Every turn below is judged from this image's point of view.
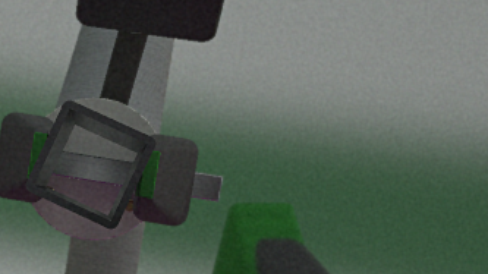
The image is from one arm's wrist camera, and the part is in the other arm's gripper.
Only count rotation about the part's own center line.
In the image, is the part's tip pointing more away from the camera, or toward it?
Toward

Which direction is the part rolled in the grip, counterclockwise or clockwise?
Clockwise
